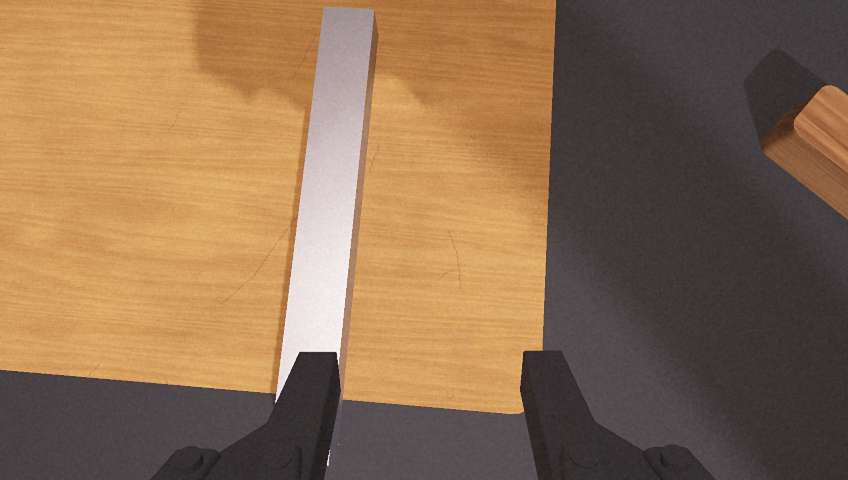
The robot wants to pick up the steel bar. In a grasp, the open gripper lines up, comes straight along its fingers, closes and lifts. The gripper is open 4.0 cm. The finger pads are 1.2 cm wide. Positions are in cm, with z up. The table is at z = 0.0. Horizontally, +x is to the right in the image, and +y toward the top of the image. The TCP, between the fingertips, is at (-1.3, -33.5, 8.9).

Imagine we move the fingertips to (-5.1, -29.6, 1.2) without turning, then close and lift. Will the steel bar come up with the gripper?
Yes
